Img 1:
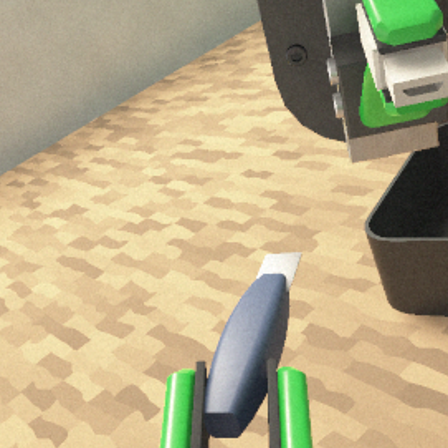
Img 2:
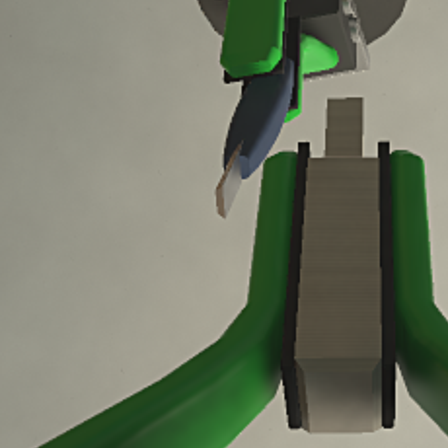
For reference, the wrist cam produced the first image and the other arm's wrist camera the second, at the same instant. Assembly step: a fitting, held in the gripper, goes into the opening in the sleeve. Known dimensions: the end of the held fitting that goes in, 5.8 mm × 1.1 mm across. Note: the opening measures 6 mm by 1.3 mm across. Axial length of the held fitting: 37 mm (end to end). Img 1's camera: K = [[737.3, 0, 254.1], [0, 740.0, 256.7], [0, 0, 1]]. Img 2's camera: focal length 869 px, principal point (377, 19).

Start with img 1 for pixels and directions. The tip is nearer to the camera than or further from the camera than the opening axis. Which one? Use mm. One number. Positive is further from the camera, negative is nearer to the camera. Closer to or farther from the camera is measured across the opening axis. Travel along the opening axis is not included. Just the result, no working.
16.9
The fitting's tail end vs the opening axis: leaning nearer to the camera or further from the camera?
nearer
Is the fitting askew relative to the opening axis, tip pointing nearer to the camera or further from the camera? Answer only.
further
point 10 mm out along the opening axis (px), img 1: (437, 121)
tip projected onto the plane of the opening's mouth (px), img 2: (210, 261)
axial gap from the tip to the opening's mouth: 9.5 mm
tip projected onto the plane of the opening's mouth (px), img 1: (282, 220)
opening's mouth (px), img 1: (423, 89)
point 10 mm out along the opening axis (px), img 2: (347, 65)
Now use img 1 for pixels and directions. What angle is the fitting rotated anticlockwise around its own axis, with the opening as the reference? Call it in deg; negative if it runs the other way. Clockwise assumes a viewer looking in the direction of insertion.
0
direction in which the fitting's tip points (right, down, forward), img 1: [0.22, -0.51, 0.83]
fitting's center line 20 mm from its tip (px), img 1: (255, 334)
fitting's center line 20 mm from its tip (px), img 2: (257, 121)
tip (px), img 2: (220, 202)
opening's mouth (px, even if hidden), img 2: (346, 125)
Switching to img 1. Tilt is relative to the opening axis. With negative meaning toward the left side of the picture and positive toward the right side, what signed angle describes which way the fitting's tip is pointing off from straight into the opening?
+11°
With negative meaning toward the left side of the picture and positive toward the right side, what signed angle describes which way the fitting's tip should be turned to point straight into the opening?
-11°
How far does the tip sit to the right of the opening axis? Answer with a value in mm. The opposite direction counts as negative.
-25.1
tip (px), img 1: (284, 256)
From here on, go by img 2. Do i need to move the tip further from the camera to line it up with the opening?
no
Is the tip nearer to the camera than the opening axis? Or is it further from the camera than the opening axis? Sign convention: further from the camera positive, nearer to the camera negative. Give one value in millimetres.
26.7
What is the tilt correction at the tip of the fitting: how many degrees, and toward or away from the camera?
11° away from the camera
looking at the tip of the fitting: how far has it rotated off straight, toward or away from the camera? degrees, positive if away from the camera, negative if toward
-11°
